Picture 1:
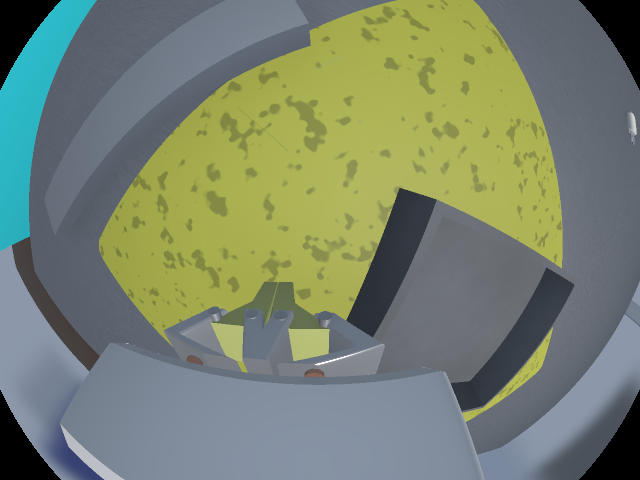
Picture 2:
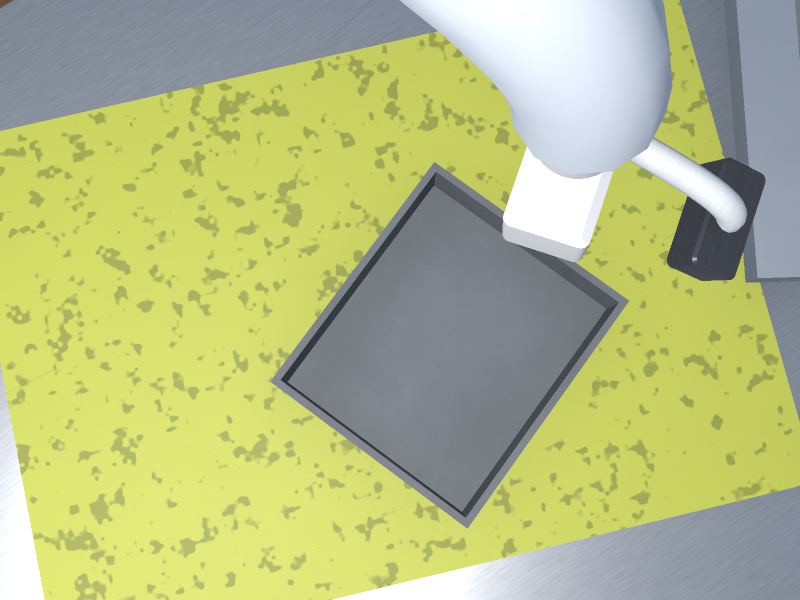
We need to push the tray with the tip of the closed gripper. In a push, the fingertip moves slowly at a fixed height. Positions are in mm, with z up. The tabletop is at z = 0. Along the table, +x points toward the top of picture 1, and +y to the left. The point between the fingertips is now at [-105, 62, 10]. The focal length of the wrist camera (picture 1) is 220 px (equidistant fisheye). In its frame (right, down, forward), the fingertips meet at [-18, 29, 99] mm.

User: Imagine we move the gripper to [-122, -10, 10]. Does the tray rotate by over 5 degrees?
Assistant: No.
